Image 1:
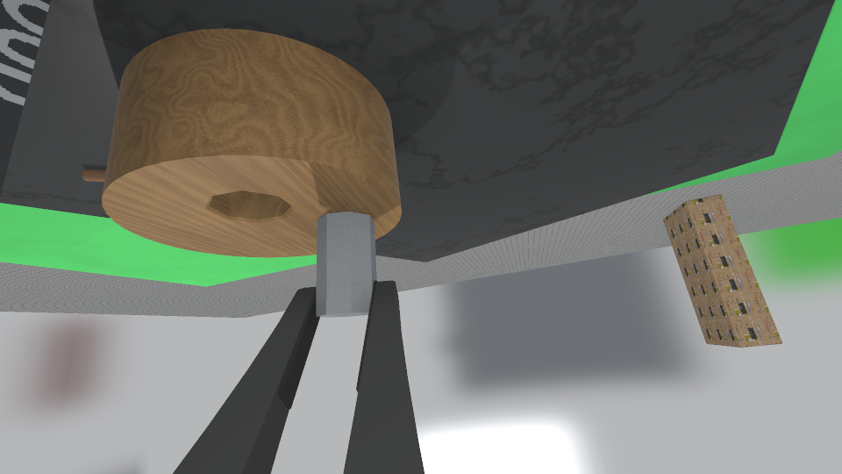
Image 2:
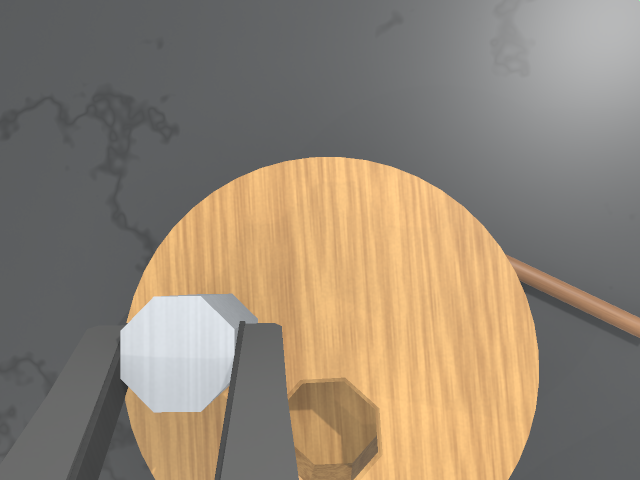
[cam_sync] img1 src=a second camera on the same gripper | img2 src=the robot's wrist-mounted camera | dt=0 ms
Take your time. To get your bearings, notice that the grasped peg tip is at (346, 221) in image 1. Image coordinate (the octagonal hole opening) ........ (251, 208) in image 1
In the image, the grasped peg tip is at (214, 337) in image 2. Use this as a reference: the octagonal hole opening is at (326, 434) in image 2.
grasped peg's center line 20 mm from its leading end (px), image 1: (347, 271)
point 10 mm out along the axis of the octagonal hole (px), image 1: (250, 236)
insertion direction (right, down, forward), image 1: [-0.12, -0.95, 0.28]
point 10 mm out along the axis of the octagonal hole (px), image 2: (323, 445)
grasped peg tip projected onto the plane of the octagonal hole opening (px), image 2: (215, 337)
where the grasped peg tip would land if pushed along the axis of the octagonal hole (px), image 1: (346, 219)
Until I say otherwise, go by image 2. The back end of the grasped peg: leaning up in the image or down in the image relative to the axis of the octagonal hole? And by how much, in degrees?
1 degree up
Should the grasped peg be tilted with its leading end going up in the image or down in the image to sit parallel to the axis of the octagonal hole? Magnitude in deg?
1 degree up
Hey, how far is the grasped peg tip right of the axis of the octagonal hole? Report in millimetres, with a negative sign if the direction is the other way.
-26.4
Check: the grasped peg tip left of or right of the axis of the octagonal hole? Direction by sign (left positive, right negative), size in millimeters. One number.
+26.4
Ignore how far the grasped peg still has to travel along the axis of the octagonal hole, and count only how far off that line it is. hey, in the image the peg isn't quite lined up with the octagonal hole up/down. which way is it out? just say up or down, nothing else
up
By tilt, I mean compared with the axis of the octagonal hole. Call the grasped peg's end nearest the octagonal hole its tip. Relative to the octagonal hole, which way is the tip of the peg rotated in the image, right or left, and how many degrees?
Left, 3 degrees
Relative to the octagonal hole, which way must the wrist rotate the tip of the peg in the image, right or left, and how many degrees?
Right, 3 degrees
